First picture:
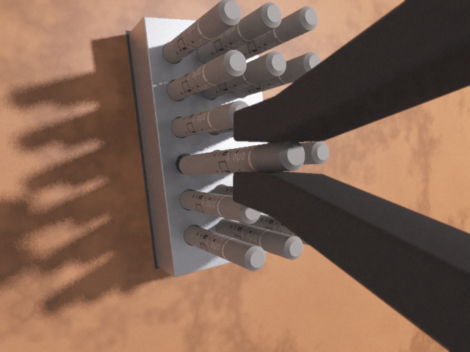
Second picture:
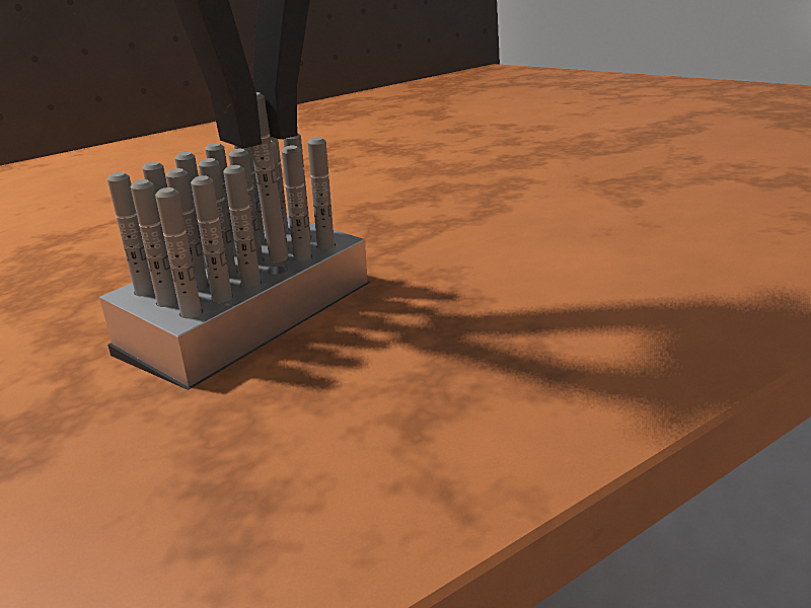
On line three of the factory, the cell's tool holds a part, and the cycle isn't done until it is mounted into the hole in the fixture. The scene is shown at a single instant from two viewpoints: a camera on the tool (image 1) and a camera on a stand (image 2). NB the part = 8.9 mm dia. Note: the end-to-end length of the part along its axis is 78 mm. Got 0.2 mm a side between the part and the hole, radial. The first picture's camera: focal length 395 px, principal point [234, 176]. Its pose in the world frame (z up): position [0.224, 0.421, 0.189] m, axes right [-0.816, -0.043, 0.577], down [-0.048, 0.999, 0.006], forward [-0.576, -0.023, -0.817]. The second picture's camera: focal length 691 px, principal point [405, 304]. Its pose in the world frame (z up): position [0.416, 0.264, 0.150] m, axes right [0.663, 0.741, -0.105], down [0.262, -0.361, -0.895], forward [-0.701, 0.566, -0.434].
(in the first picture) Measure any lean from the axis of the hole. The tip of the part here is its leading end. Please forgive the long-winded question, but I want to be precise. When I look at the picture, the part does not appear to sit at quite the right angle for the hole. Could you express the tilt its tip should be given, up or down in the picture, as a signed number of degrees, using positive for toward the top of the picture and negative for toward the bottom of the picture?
+2°
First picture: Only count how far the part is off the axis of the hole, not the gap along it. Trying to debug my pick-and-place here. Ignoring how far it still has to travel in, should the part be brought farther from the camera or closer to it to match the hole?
Farther
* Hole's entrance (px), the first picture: [185, 163]
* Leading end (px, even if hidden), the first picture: [187, 165]
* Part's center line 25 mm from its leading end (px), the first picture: [211, 163]
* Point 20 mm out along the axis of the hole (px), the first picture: [203, 163]
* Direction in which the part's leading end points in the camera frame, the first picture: [-0.49, 0.01, 0.87]
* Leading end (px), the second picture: [279, 260]
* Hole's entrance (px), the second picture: [277, 269]
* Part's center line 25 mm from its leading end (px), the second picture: [271, 211]
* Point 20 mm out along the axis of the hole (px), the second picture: [272, 231]
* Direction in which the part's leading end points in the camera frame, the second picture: [0.05, 0.86, 0.51]
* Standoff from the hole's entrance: 4.9 mm
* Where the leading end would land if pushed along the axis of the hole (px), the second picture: [280, 269]
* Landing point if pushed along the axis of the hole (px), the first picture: [183, 165]
